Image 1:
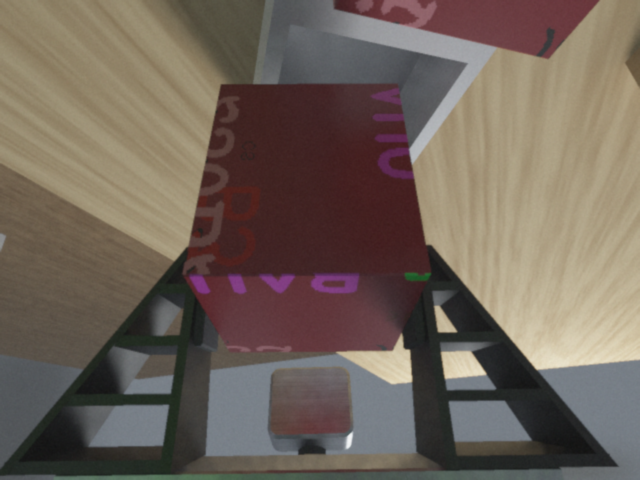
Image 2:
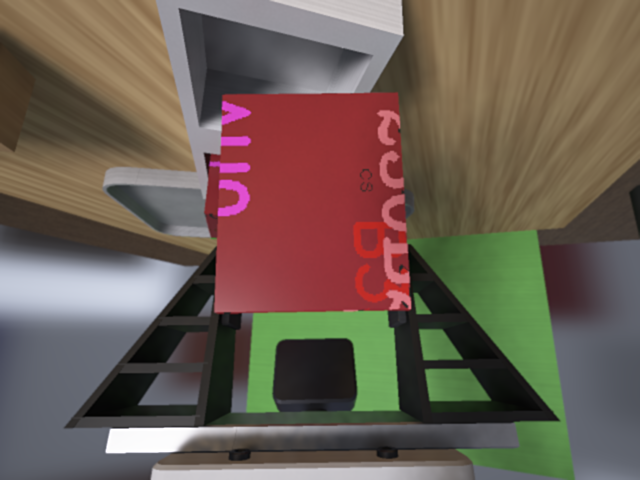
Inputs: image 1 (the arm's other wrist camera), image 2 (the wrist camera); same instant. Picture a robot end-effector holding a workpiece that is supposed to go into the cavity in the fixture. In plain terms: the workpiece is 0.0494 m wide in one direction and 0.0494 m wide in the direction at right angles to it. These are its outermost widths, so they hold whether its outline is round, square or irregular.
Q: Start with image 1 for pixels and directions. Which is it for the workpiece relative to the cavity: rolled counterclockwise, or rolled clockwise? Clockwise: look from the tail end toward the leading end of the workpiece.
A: counterclockwise
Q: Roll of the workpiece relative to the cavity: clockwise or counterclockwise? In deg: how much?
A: counterclockwise, 15 degrees
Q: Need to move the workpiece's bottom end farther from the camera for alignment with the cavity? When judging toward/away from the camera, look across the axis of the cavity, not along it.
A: yes
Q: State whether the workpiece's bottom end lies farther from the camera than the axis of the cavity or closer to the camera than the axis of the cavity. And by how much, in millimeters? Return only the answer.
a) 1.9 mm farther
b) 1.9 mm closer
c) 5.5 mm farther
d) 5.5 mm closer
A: b
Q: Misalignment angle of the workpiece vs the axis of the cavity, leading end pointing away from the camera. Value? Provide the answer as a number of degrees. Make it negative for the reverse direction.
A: 5
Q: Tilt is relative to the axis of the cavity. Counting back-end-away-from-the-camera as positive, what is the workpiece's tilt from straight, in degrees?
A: -5 degrees
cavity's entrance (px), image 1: (353, 114)
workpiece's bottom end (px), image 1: (310, 147)
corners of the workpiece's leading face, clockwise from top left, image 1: (220, 83), (397, 82), (376, 194), (247, 195)
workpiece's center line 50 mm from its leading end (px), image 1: (309, 283)
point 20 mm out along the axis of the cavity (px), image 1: (358, 159)
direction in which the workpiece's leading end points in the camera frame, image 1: [-0.01, -0.84, 0.54]
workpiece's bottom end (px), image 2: (312, 135)
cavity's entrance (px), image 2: (272, 97)
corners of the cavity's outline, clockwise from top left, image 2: (178, 7), (373, 55), (325, 147), (199, 127)
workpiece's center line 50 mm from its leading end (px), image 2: (314, 275)
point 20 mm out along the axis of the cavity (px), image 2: (268, 145)
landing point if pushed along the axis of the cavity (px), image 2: (313, 99)
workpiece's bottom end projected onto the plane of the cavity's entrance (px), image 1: (309, 114)
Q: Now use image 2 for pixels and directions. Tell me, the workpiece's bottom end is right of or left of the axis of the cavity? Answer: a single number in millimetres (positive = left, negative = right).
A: -15.3
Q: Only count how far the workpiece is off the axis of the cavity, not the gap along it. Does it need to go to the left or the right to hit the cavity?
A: left
